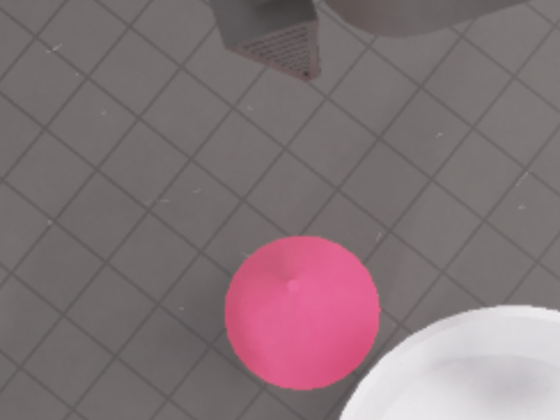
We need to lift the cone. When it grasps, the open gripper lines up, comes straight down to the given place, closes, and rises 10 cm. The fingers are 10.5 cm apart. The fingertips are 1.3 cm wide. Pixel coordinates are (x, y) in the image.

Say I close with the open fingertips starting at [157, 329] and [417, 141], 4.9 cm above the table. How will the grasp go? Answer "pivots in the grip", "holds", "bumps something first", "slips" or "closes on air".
closes on air
